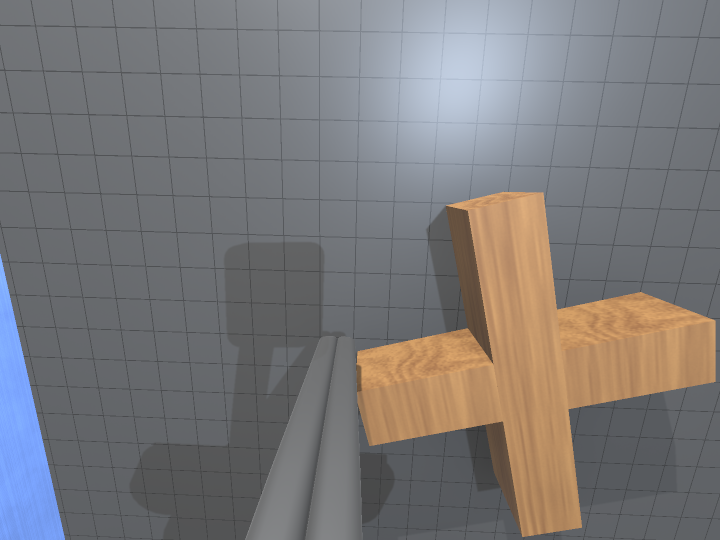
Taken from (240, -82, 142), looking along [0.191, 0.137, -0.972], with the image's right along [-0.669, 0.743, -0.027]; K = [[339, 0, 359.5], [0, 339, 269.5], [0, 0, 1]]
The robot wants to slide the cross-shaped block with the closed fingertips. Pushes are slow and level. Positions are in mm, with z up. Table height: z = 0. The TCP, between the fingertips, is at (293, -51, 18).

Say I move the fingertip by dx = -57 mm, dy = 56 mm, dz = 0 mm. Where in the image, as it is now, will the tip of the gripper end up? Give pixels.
(543, 334)

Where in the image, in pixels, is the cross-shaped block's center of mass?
(513, 364)

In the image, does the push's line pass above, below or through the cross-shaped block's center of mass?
Above it

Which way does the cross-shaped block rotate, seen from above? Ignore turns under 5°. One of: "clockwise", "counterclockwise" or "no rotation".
clockwise

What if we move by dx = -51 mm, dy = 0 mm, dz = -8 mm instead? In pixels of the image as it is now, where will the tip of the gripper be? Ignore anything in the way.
(425, 245)

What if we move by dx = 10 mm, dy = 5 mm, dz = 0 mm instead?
(330, 368)

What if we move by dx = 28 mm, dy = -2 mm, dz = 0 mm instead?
(290, 386)
